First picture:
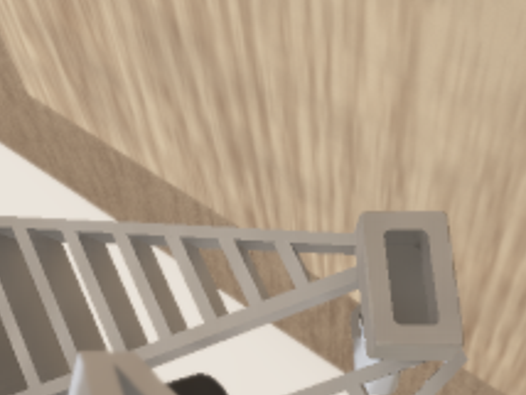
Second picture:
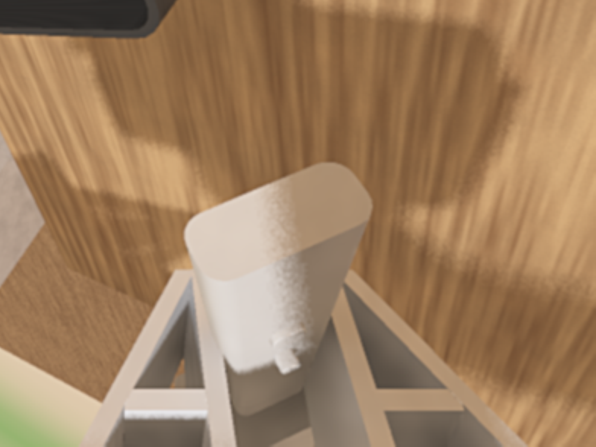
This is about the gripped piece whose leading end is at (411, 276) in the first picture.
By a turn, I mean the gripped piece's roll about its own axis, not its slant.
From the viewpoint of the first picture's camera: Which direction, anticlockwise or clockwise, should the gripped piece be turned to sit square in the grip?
Anticlockwise
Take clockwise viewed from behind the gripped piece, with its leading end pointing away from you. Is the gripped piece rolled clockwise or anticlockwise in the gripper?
Anticlockwise
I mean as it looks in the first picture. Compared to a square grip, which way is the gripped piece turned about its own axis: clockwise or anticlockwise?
Clockwise
